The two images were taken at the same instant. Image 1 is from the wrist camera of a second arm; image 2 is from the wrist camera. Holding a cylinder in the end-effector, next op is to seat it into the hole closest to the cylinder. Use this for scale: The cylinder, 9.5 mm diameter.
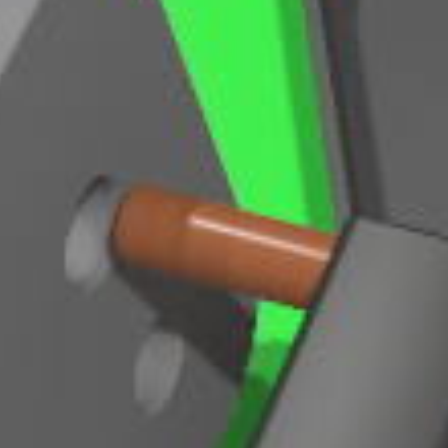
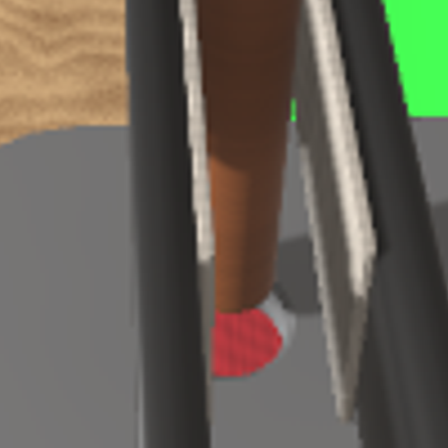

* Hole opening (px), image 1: (95, 234)
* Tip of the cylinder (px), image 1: (125, 220)
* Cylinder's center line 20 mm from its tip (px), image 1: (287, 264)
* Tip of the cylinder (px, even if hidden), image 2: (228, 280)
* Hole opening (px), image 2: (226, 317)
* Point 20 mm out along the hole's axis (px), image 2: (231, 197)
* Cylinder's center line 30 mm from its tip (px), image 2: (239, 87)
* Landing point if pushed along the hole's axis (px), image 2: (227, 293)
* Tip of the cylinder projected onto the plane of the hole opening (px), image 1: (106, 215)

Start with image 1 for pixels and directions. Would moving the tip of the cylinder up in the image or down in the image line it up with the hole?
Down

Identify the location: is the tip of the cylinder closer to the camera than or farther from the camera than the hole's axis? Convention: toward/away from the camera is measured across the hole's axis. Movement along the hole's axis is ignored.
Farther

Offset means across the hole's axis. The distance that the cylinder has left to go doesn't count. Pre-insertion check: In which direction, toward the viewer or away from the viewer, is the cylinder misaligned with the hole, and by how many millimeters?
Away from the viewer, 1.6 mm
